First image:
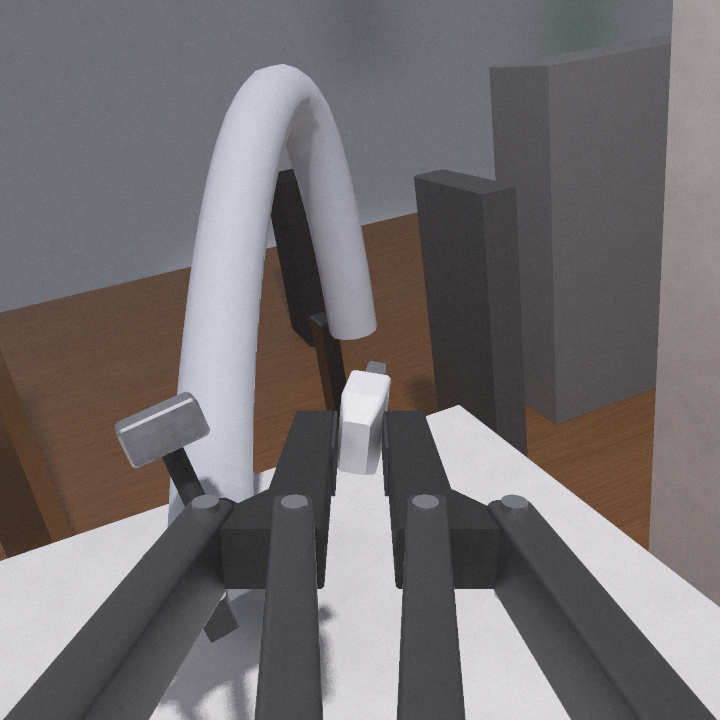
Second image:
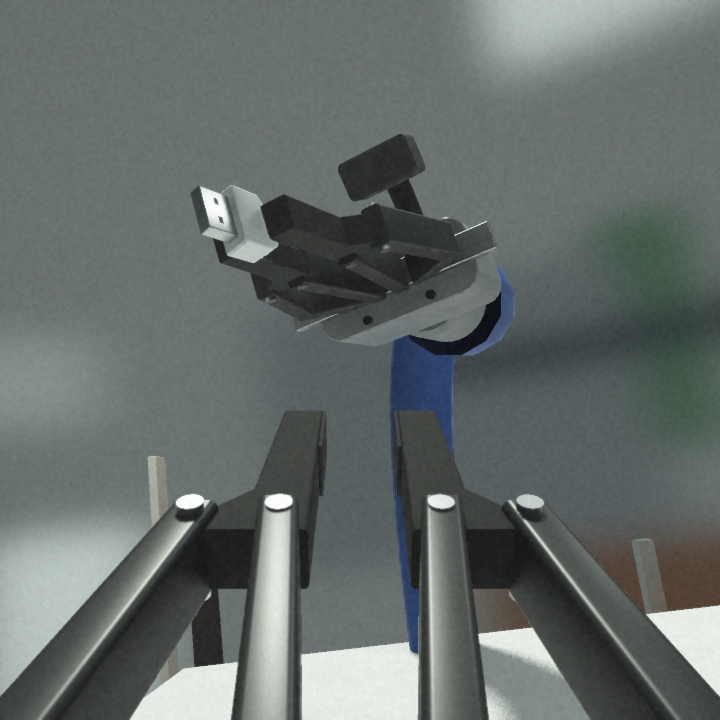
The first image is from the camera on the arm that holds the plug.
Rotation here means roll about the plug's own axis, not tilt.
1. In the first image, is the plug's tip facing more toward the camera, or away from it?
away
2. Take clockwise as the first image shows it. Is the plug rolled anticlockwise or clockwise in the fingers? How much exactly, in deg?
clockwise, 5 degrees
